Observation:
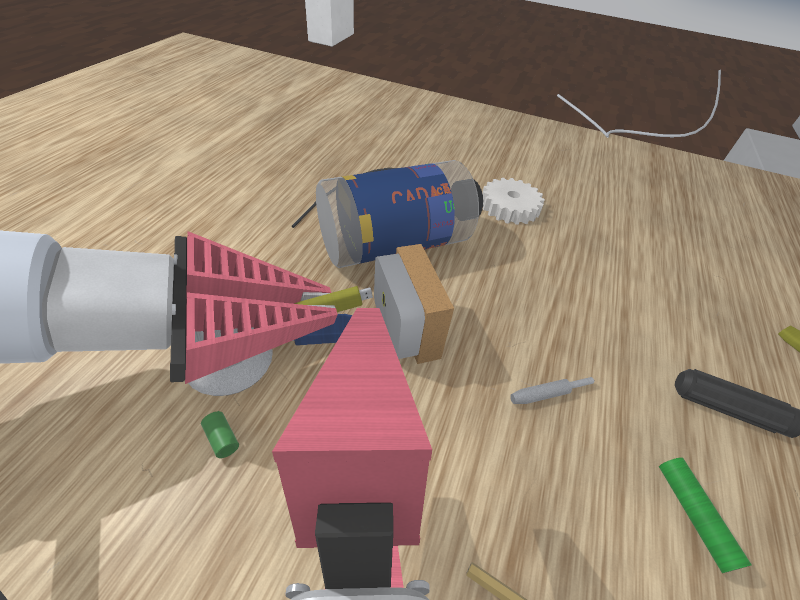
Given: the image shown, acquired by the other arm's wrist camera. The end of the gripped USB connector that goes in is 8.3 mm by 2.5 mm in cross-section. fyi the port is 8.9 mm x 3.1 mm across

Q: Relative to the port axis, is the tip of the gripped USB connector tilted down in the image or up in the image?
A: up
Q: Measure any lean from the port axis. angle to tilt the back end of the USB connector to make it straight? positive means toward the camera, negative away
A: +8°
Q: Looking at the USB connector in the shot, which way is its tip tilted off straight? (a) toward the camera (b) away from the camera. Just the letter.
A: a
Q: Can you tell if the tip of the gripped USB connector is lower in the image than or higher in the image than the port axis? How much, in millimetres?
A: 5.4 mm higher
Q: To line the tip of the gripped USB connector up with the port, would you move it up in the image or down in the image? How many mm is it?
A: 5.4 mm down
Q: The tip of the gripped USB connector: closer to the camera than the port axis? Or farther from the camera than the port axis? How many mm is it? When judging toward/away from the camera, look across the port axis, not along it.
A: Can't tell exactly from this view: probably between 11.0 mm closer and 1.0 mm farther. A closer look or another angle would help.
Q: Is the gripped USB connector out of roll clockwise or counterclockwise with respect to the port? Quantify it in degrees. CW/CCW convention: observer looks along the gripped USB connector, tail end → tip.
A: Hard to tell from this view: somewhere between 21 deg clockwise and 12 deg counterclockwise. A closer look or another angle would help.
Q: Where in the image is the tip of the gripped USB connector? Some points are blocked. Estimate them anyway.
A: (371, 292)
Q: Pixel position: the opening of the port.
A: (383, 299)
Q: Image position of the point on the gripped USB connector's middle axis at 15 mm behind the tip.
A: (347, 299)
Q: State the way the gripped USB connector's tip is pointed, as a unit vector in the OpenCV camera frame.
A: [0.96, -0.27, 0.12]
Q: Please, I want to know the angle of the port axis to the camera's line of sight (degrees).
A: 78
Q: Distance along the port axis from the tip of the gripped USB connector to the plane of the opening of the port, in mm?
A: 7.0 mm
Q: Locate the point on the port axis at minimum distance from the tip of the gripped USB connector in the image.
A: (372, 301)
